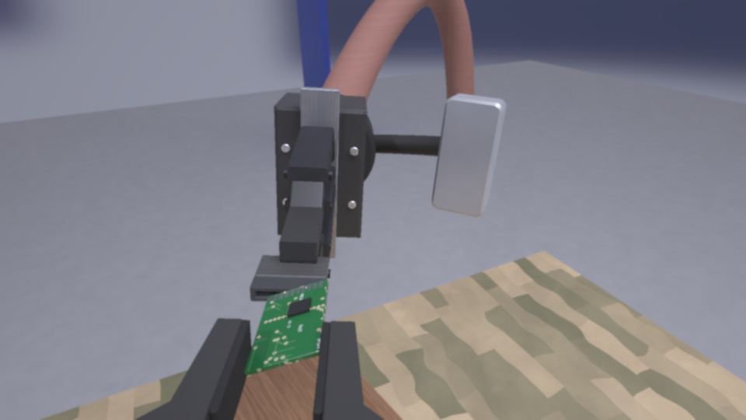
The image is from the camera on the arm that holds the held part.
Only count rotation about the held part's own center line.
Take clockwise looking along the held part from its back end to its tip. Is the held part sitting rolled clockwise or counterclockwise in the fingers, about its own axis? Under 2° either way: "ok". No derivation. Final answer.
Counterclockwise
